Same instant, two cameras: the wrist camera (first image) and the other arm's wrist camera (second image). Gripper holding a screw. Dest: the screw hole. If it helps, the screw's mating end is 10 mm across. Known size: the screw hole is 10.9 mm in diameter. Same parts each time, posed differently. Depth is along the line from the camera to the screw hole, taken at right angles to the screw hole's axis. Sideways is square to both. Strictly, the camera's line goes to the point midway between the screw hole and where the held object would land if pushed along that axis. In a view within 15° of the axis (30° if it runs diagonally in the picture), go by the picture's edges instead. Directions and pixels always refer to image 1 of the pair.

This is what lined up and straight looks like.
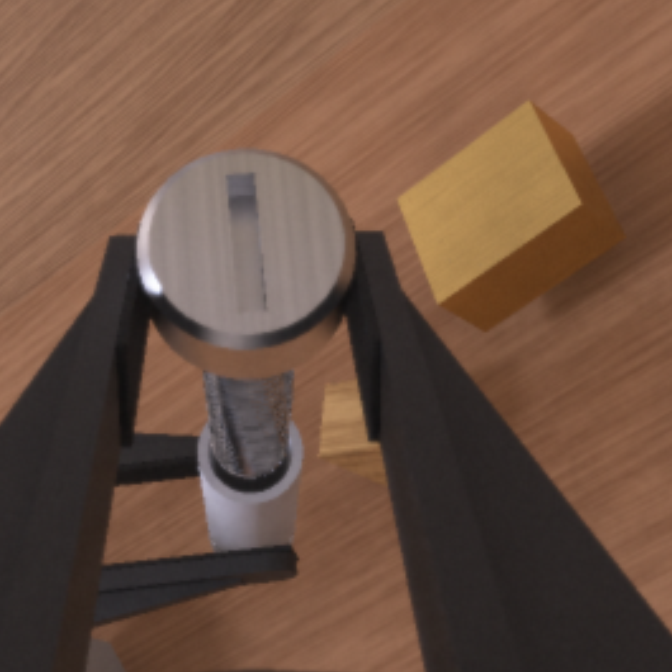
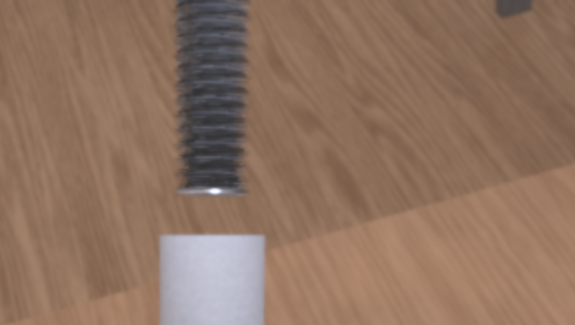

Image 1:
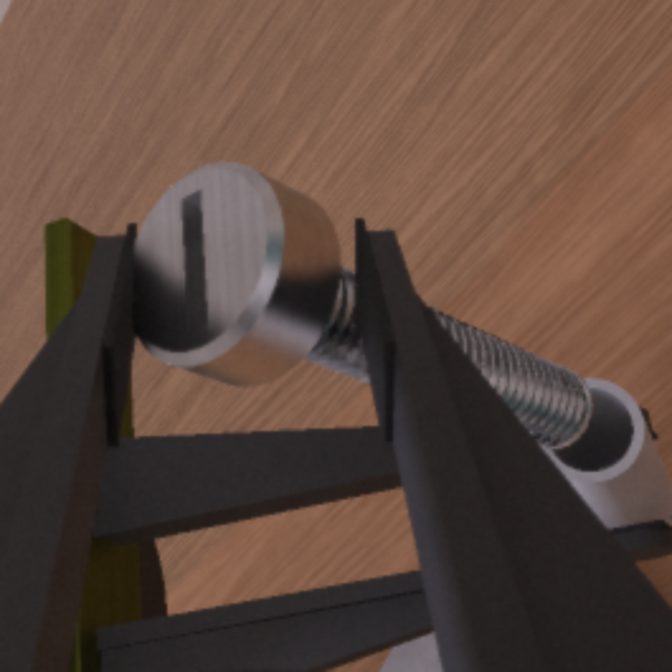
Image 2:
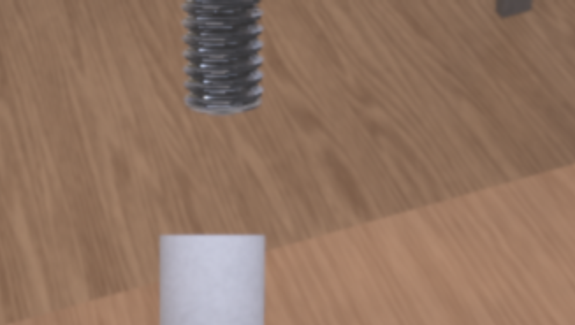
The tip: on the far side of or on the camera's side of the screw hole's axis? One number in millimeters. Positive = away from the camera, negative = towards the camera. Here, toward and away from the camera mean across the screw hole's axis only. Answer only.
-0.8

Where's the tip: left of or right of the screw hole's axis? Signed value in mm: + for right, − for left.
-2.2

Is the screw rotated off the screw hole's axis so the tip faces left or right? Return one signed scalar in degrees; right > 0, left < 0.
19

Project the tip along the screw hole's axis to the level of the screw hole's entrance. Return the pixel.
(577, 442)

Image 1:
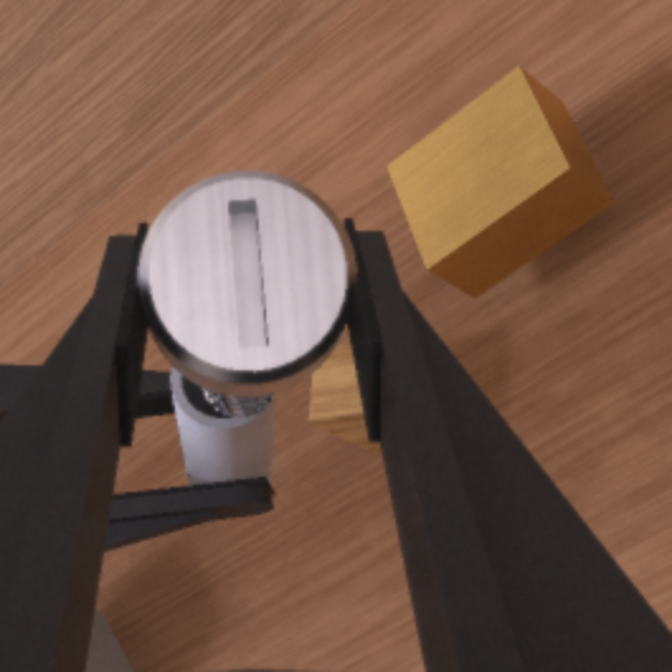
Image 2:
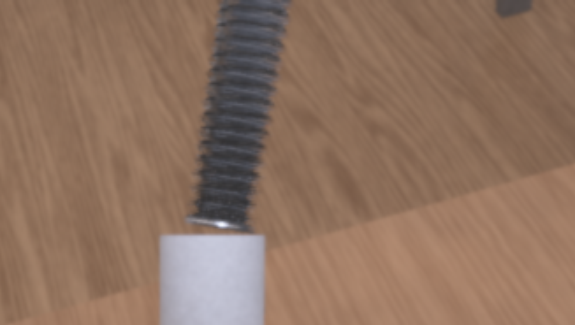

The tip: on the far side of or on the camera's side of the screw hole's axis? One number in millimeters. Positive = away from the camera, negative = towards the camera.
-0.8

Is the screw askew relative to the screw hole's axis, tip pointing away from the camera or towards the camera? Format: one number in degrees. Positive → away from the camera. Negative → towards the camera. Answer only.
9

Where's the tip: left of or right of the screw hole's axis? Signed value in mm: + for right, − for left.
2.1

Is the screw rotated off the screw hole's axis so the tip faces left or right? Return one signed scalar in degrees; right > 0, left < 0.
-1

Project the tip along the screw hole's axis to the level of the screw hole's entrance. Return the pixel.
(239, 382)

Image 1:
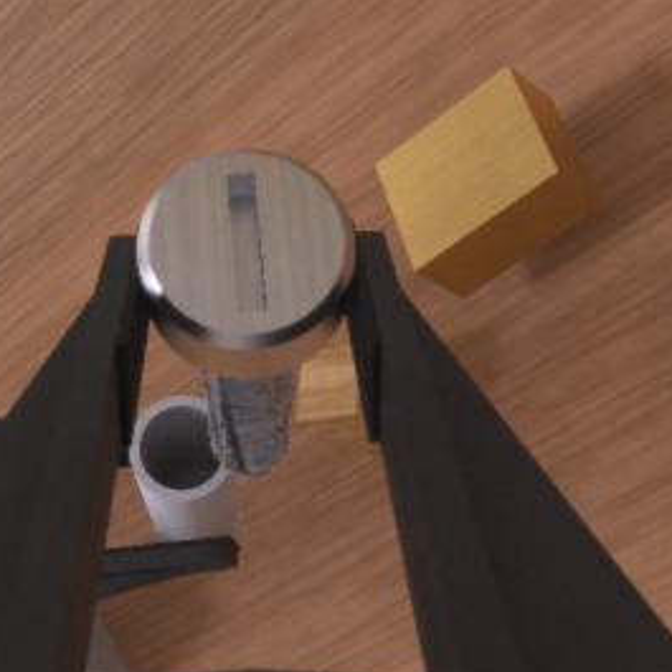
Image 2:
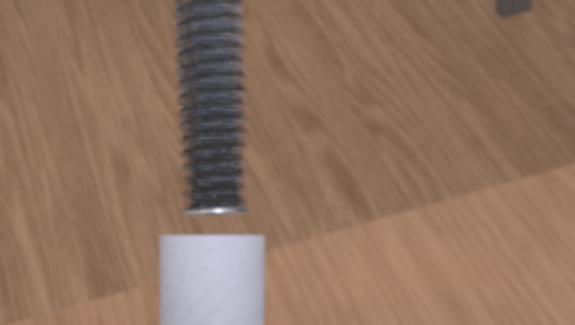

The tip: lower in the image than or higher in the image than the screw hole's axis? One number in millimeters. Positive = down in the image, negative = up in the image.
-0.2

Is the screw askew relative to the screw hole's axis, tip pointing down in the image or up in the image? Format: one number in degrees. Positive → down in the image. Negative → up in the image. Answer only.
2

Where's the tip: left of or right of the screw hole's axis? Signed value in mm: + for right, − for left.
8.7

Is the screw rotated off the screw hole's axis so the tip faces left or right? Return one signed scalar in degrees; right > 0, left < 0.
0

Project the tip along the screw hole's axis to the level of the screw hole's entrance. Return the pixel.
(250, 445)

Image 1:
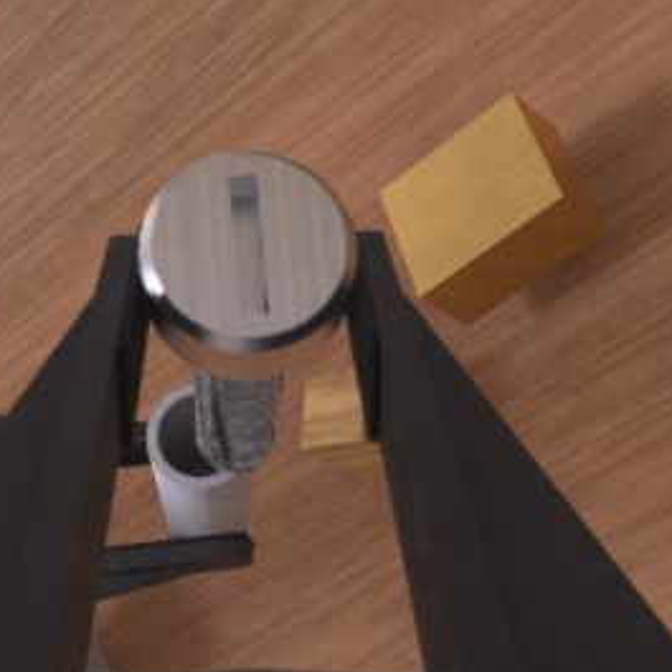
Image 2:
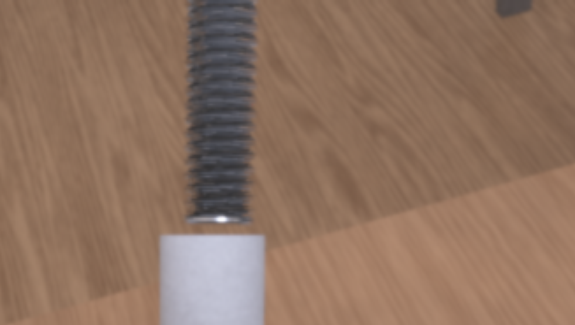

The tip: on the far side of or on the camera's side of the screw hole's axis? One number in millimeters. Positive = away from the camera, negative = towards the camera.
-1.0

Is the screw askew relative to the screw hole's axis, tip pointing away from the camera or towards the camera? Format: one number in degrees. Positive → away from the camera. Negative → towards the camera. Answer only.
1

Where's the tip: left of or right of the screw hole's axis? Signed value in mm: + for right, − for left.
4.5

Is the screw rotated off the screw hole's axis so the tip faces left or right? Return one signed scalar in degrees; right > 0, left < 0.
-2

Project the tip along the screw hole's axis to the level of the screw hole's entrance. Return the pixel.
(235, 439)
